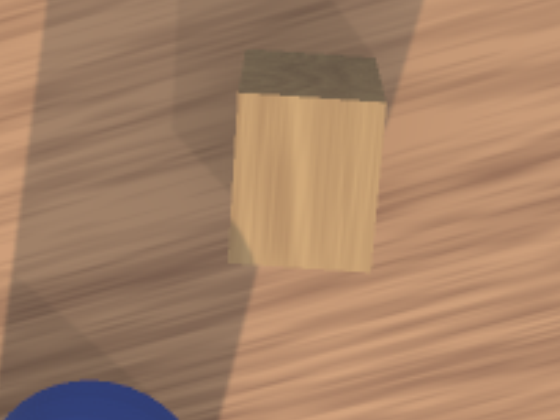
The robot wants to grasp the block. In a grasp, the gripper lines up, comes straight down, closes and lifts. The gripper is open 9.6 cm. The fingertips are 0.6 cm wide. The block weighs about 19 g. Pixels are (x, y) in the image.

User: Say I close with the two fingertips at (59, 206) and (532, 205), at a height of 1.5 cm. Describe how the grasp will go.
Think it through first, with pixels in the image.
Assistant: Way in: clear.
The fingers overlap it by 1.9 cm from their tips.
Width at the pads: 2.7 cm
Once gripped, the pads press on it about 5° from head-on.
Weight: about 19 g
Center of mass: (305, 155), 1.2 cm horizontally from the middle of where it's gripped
The pads can hold that.
Answer: It's held firmly, and lifts cleanly.
